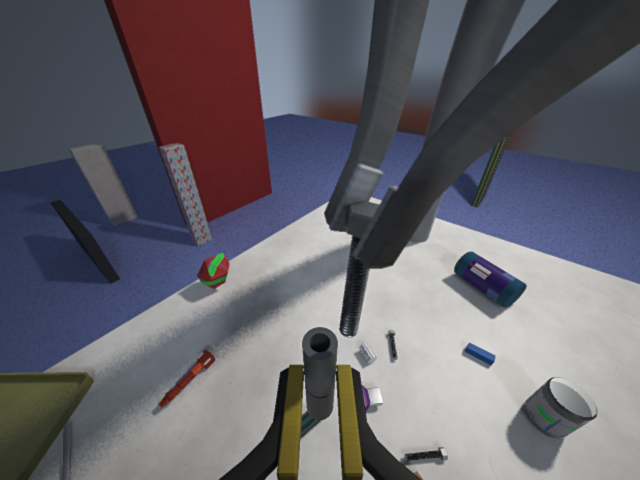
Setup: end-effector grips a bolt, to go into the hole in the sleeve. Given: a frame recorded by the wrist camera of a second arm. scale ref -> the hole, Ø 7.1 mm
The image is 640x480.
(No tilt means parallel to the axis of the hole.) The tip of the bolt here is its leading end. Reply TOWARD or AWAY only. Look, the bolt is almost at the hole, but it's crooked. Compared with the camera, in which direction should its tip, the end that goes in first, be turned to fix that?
AWAY

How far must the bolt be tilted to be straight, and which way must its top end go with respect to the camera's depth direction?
5.0 degrees, top end toward the camera

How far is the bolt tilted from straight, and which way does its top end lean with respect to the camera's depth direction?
5.0 degrees, top end away from the camera

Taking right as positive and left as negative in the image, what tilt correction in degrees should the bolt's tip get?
2.7°

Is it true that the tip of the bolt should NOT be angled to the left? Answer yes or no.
yes

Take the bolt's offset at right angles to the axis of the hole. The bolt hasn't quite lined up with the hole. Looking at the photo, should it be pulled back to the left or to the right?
It should be pulled back to the left.

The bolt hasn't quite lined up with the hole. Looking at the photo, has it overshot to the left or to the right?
It has overshot to the right.
